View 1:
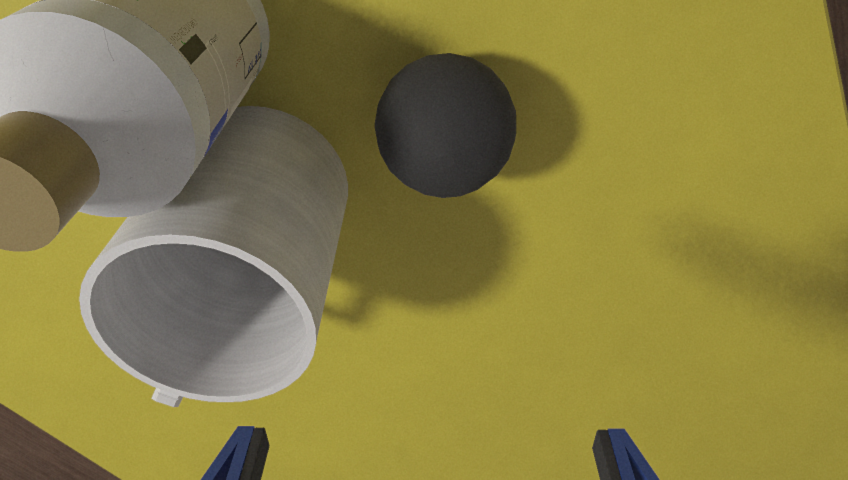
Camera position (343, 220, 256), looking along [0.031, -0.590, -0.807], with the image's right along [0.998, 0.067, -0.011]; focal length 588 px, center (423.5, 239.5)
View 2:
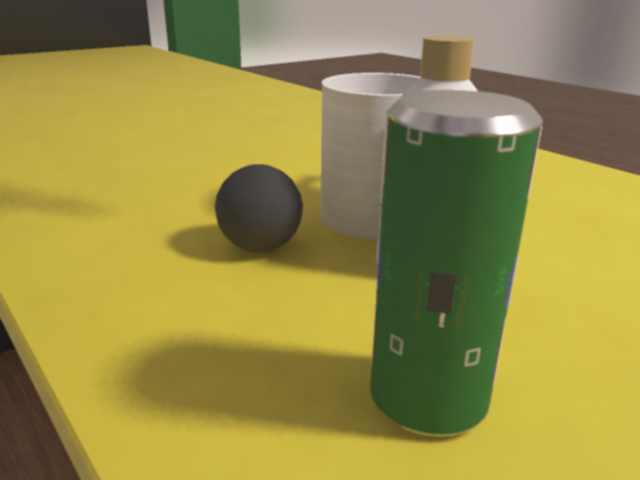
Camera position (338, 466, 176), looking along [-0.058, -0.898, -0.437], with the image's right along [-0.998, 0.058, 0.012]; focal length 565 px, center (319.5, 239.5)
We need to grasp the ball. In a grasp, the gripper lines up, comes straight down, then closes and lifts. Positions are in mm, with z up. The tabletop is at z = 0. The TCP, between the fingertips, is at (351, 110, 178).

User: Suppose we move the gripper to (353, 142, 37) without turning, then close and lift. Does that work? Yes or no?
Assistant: No

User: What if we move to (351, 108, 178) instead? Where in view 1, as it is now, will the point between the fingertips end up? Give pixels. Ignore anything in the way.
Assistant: (429, 443)

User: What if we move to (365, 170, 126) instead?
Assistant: (513, 84)
